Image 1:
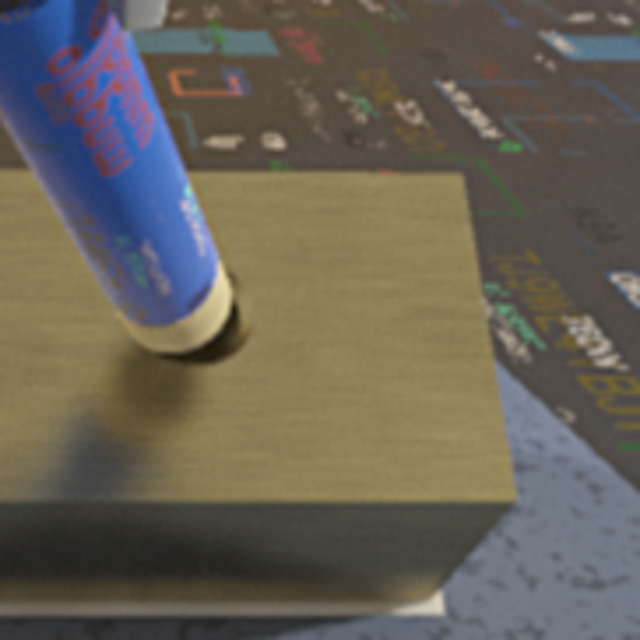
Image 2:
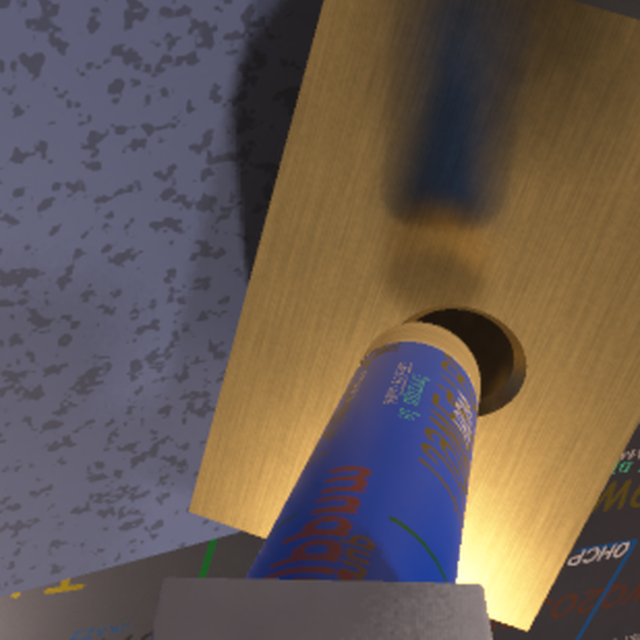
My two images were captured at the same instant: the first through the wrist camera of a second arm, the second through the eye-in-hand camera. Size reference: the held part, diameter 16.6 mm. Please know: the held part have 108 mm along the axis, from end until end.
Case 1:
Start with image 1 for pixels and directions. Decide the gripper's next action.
Swing the held part's tail end 16.7° right and 11.0° away from the camera, pivoting on its leading end. Move the held part 2.4 mm right and 6.4 mm away from the camera. Then guide it straight in.
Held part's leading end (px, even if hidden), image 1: [176, 304]
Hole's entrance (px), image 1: [190, 312]
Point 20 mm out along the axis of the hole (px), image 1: [207, 239]
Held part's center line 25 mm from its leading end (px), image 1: [138, 226]
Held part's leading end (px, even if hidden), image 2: [420, 379]
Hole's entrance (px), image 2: [455, 363]
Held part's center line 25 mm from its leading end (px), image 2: [398, 446]
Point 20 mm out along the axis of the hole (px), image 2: [446, 455]
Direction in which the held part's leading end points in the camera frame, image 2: [0.23, -0.08, 0.97]
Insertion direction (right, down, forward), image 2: [0.22, -0.42, 0.88]
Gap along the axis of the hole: 11.3 mm
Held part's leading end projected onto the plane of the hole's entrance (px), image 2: [427, 331]
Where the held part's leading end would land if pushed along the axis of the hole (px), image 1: [168, 342]
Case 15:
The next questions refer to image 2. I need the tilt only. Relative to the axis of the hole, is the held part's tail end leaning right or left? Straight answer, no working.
Left
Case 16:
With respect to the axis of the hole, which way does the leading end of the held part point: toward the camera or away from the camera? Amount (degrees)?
Away, 19.8°
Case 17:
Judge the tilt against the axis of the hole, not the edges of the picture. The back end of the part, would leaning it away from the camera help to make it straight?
Yes
